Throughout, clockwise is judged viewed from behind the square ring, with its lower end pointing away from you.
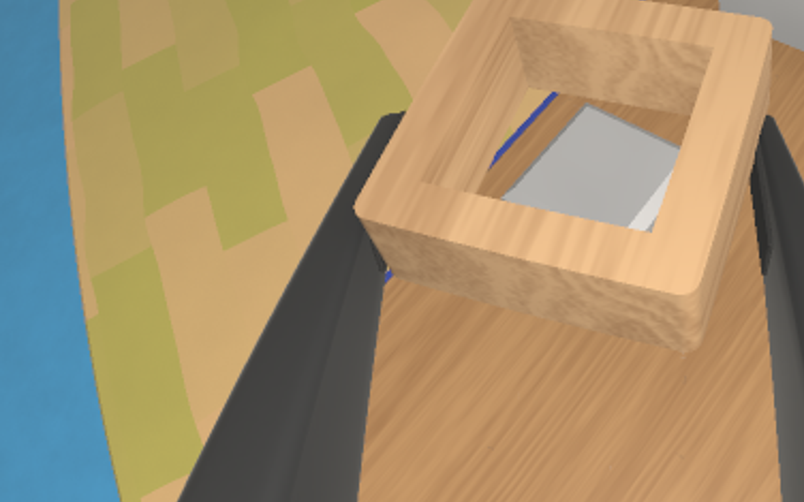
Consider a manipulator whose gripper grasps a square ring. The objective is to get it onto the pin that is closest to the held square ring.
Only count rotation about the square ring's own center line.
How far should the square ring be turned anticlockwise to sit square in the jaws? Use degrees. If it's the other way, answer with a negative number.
17.8
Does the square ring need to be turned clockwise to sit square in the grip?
no
